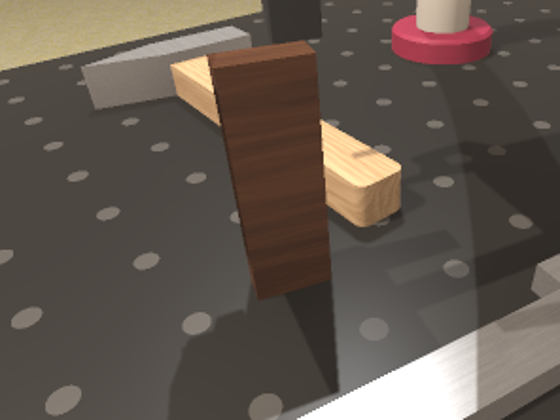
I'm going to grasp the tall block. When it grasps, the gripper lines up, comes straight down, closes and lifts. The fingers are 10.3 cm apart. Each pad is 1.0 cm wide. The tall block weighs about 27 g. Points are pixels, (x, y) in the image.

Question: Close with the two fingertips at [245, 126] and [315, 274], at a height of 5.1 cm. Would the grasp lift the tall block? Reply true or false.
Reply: true
